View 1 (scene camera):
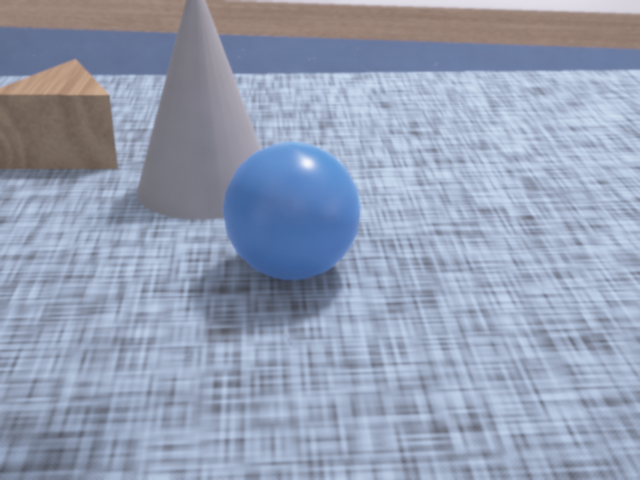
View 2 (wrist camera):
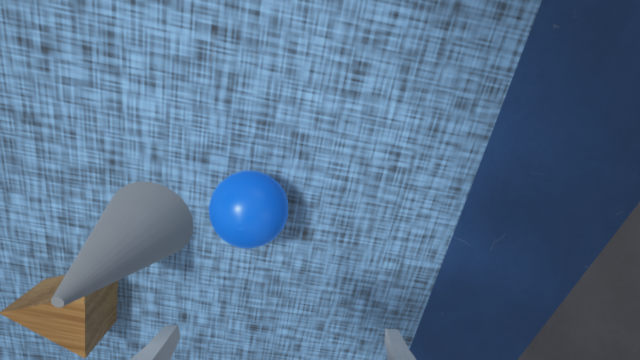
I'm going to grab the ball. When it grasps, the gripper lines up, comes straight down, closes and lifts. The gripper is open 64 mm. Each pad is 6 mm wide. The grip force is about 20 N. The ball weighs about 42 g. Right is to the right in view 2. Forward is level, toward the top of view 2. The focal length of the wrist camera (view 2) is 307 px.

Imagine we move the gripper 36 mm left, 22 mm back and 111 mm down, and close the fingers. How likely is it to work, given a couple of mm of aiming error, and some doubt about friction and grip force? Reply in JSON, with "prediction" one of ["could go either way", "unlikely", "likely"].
{"prediction": "could go either way"}
